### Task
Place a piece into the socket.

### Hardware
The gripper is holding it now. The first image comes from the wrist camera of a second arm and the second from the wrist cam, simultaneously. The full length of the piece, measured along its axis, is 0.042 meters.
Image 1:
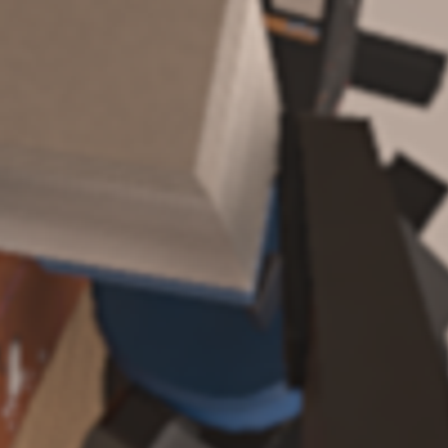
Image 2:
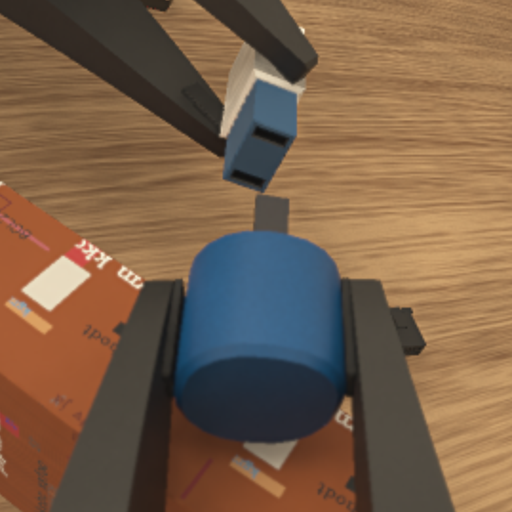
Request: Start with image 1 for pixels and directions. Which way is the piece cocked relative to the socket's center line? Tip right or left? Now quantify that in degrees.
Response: 1° right

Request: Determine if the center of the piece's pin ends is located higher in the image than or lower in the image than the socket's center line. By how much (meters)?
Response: 0.0016 m higher

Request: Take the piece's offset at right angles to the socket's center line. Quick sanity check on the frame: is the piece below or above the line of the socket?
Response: Above

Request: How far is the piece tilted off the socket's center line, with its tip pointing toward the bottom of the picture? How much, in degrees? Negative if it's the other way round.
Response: 0

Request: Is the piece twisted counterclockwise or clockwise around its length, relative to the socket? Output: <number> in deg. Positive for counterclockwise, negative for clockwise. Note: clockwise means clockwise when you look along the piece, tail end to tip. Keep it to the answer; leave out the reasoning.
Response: 13

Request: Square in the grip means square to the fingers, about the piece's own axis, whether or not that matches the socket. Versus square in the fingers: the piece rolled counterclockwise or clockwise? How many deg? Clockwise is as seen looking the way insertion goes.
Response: 12° clockwise
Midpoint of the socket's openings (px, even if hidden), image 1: (160, 231)
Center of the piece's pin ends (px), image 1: (204, 257)
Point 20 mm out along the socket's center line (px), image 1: (185, 270)
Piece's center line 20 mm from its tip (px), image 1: (219, 289)
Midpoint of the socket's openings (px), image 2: (258, 158)
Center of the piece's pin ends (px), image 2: (266, 221)
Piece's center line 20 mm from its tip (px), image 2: (262, 297)
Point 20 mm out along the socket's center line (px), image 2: (254, 219)
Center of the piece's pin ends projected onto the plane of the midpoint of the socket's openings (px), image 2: (269, 156)
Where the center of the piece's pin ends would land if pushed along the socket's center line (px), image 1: (180, 212)
